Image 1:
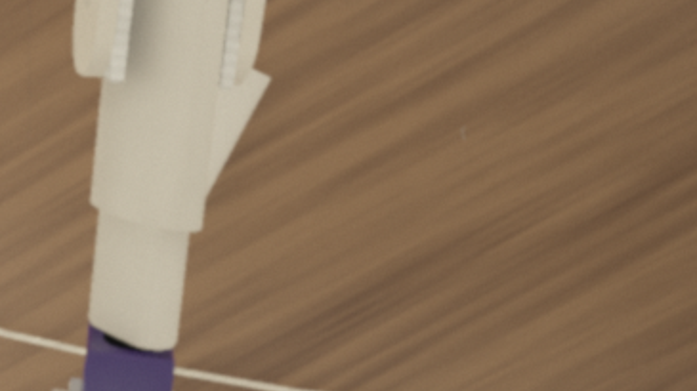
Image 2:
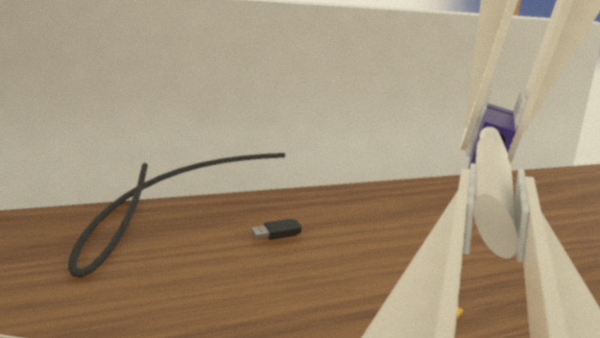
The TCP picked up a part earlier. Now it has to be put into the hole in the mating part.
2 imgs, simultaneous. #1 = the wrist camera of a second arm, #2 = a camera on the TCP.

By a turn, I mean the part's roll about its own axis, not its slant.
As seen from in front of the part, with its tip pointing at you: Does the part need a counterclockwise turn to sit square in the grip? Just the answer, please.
Yes

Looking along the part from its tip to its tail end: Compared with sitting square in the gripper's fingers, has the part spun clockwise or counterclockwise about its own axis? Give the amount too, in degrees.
Clockwise, 27.2°

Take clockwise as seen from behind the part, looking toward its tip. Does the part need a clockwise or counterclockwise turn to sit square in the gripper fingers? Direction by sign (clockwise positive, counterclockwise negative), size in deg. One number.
27.2
